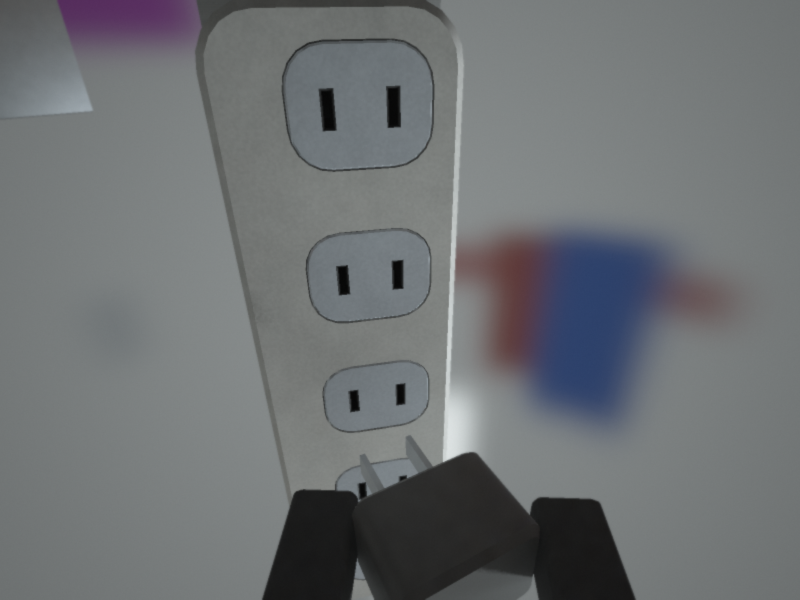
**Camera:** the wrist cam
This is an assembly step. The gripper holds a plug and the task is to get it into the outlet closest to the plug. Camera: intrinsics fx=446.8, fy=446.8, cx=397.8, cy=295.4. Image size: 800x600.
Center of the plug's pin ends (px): [385, 452]
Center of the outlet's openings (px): [377, 397]
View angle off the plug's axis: 51°
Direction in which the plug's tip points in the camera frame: [-0.45, -0.41, 0.80]
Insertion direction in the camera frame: [-0.18, -0.47, 0.86]
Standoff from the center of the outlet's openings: 12 mm
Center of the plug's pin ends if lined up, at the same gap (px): [384, 431]
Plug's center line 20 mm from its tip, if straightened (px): [400, 524]
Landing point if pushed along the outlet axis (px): [378, 418]

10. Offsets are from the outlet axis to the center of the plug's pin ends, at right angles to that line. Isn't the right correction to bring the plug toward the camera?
Yes

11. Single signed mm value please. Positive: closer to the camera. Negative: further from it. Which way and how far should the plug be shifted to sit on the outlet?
8

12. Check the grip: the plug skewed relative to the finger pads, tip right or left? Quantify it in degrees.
30° left

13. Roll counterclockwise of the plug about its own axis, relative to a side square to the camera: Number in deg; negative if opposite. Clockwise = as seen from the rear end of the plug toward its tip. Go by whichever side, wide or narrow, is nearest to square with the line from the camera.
-19
